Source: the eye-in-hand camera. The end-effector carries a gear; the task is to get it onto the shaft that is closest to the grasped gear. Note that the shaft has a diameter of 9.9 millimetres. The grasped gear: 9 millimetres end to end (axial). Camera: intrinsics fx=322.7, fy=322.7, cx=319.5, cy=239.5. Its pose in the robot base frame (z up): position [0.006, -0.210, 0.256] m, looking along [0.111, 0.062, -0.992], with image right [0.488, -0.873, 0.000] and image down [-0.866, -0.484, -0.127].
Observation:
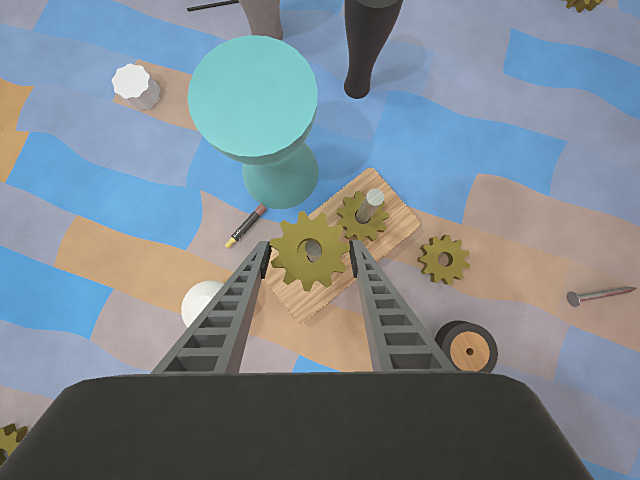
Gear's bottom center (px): (309, 252)
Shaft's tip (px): (313, 247)
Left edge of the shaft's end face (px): (304, 247)

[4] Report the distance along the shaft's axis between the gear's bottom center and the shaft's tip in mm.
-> Unclear from nearly end-on: roughly 1 to 20 mm. A side view would settle it.
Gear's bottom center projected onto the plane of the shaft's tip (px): (310, 254)

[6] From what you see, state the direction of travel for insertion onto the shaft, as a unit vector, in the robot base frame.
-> [0.00, 0.00, -1.00]

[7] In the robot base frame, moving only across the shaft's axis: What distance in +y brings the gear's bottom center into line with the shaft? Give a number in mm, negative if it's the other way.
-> 0.5

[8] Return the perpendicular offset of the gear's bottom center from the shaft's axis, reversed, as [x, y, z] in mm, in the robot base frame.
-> [4.5, 0.5, 0.0]

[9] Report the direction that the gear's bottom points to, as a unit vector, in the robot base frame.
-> [-0.03, 0.05, -1.00]

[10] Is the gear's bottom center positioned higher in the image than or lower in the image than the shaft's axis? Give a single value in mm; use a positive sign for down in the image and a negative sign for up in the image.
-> 4.2

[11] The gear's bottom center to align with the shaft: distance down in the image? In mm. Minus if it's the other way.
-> -4.2

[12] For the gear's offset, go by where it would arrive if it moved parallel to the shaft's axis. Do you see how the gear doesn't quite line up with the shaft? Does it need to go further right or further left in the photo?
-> It needs to go further right.
